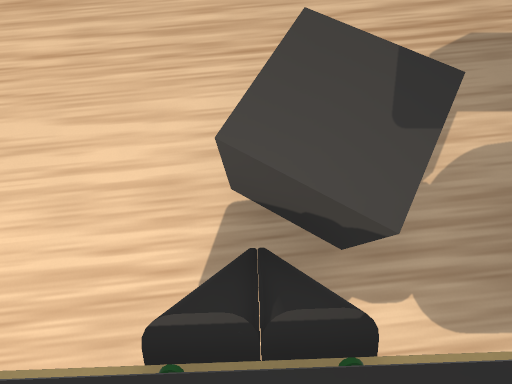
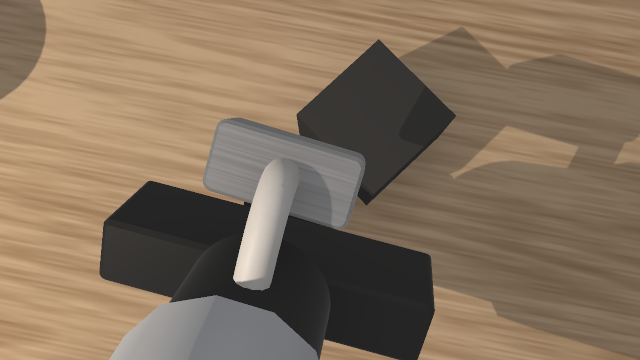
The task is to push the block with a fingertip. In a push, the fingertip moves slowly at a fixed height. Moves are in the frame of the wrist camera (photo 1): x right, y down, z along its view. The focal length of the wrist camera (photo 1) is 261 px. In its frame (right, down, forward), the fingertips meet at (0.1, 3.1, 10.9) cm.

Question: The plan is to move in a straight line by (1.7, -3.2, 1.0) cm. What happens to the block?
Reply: It slides along with almost no turn.

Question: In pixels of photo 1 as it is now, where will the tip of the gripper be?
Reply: (294, 190)
